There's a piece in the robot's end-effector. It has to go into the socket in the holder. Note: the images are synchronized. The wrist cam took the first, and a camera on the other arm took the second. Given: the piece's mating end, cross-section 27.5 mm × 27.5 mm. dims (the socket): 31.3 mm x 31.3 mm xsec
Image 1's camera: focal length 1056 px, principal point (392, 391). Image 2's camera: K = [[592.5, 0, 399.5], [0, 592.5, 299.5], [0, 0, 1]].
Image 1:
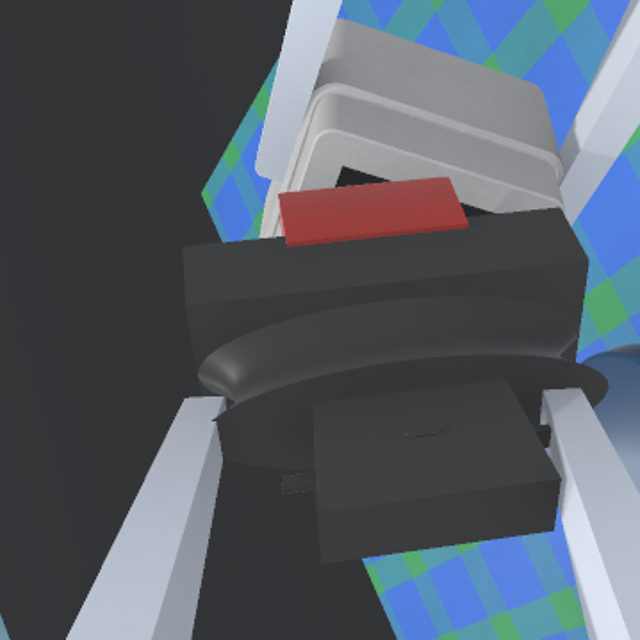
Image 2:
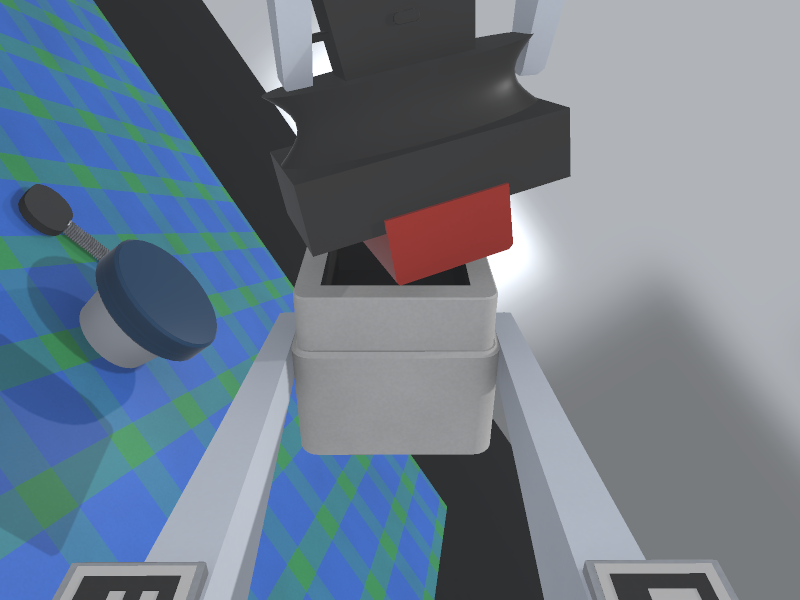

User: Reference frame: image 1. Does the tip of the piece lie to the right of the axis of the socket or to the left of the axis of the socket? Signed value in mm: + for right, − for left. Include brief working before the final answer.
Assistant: Tip at (365, 252), socket at (403, 272)
Gap along the axis ≈ 4.4 mm
Pushed straight in, it lands at (365, 238)
Its miss has a component of 37.5 px left
Scale that way ≈ 5.76 px/mm
Offset = 37.5 / 5.76 = 6.5 mm
Answer: -6.5
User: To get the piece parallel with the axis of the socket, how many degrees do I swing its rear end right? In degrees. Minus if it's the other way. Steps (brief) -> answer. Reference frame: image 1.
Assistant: Tip at (365, 252)
50 mm back along its center line: (423, 460)
If it were straight, that would be at (360, 458)
The difference has a component of 62.8 px right
At about 7.52 px/mm, that's 62.8 / 7.52 = 8.4 mm
Its rear end leans asin(8.4 / 50) = 10° that way, so its tip points left
Answer: -10
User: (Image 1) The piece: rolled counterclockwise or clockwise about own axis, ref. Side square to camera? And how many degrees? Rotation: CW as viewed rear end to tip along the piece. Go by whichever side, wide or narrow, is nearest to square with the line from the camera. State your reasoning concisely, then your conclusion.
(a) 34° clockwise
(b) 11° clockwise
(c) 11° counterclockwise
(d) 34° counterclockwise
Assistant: Across its tip, its midline runs from (288, 260) to (441, 244)
Square to the camera, that would run from (290, 272) to (440, 231)
So it's rolled about 11° clockwise
Answer: b
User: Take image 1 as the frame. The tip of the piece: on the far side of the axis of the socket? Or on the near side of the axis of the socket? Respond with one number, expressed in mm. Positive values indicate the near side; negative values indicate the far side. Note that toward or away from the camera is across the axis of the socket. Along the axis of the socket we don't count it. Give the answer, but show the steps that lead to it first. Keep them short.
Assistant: Image 1: tip at (365, 252), socket at (403, 272)
Image 2: tip at (431, 244), socket at (395, 253)
Let g be the gap along the axis, d the offset away from image 1's camera, and s the offset to the right in image 1
s ≈ -6.5 mm
In image 1 it looks -3.6 mm out along the axis: 0.56 g + 0.83 d + 0.03 s = -3.6
In image 2 it looks 2.0 mm out along the axis: 0.9 g + 0.4 d - 0.14 s = 2.0
Solving: g = 4.3 mm, d = -7.0 mm
Answer: 7.0
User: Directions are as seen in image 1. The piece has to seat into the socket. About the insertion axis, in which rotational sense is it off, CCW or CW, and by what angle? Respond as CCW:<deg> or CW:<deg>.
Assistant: CCW:20
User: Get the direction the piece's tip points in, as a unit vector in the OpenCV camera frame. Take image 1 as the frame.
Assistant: [-0.17, -0.65, 0.74]
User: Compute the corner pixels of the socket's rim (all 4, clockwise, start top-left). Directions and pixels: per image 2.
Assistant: (336, 228), (454, 228), (466, 283), (324, 283)
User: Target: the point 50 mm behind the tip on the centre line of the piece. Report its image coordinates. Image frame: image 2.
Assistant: (396, 10)
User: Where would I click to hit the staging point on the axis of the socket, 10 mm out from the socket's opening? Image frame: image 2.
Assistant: (395, 214)
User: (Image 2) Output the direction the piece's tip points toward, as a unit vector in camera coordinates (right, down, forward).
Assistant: [0.16, 0.84, 0.52]
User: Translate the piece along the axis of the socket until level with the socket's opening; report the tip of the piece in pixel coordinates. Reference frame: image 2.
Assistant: (431, 261)
